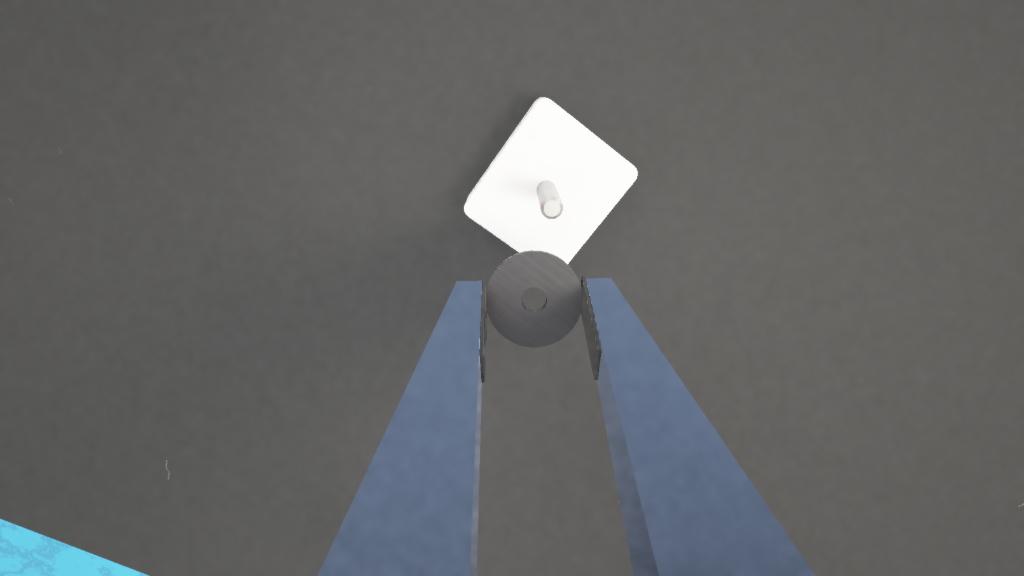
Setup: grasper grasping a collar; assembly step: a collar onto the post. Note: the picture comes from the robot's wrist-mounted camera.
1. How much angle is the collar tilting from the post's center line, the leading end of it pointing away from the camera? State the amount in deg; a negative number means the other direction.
+13.2
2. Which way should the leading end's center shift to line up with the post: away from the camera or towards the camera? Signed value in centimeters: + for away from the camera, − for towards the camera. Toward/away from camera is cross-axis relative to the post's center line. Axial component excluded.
-2.34
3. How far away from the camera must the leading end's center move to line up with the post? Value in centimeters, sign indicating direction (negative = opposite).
-2.34
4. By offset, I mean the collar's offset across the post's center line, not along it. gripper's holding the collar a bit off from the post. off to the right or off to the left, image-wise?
to the left
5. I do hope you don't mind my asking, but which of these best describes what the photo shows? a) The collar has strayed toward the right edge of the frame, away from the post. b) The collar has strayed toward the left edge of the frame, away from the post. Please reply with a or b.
b
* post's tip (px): [552, 208]
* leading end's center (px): [533, 297]
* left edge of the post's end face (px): [543, 210]
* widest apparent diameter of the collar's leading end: 94 px
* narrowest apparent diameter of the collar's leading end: 92 px
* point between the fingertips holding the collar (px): [533, 291]
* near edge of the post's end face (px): [550, 200]
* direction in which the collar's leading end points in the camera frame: [0.03, -0.15, 0.99]
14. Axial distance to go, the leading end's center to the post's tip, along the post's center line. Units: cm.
Unclear when looking along the axis: probably 0.00 to 1.00 cm. A look from the side would help.
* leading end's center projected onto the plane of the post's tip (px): [533, 293]
